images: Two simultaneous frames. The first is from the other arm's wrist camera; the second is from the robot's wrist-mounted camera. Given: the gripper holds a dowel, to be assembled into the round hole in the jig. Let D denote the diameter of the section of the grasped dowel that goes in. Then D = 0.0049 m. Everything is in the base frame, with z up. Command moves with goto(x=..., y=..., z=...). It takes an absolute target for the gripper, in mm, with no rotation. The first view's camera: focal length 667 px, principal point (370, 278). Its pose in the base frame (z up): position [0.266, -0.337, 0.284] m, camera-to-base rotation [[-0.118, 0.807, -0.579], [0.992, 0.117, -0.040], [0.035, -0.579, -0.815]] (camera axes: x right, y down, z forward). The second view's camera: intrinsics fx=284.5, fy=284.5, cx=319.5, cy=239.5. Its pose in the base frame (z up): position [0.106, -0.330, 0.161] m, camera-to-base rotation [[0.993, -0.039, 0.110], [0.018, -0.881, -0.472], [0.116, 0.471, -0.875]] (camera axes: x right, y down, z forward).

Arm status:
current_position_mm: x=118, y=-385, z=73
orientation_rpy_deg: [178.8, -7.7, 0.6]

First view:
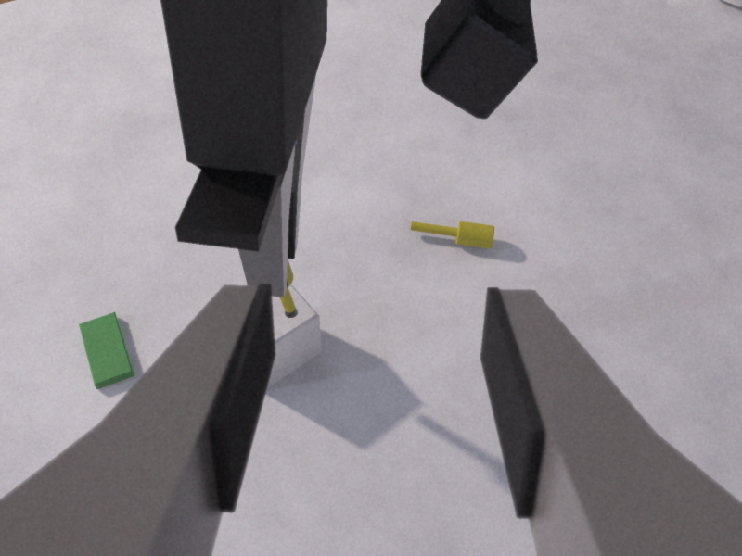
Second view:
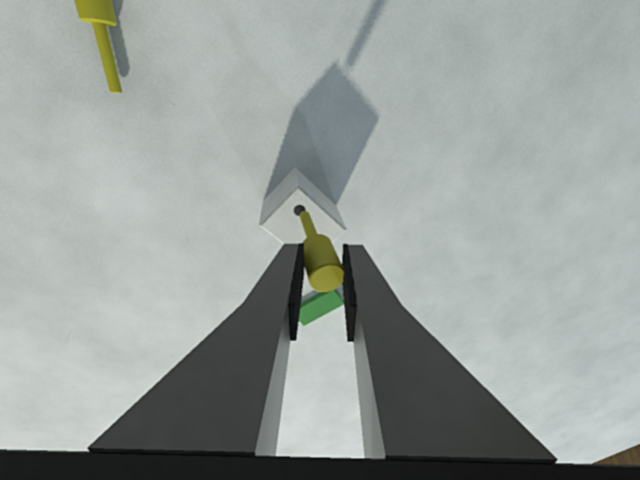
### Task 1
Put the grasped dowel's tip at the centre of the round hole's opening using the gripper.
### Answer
goto(x=116, y=-385, z=67)
